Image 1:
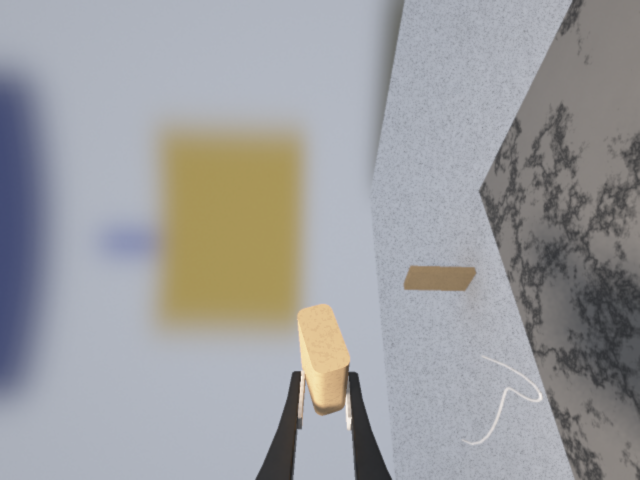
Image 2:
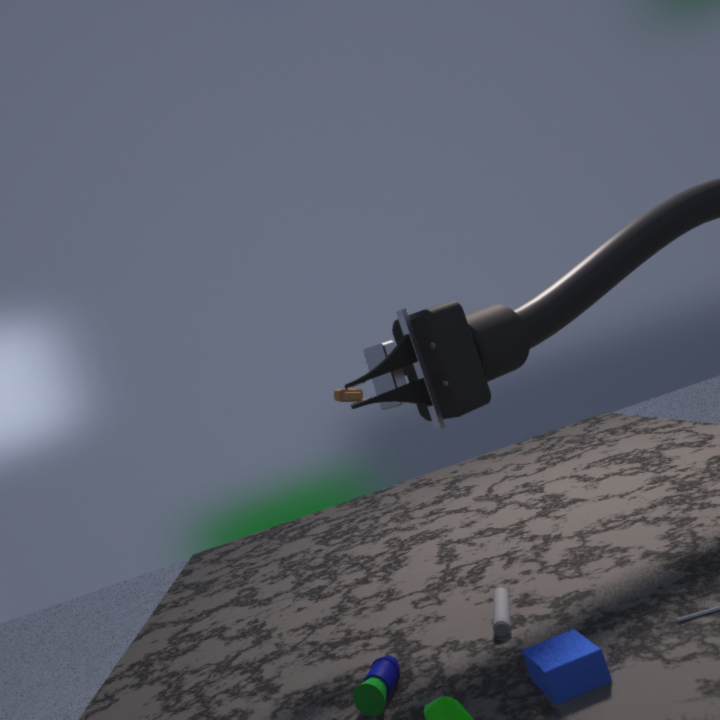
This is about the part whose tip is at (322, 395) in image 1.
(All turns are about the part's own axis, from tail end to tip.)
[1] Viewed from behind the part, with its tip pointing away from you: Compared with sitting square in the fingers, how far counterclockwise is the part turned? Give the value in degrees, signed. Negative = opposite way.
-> 17.9

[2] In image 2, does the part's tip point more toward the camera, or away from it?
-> Toward
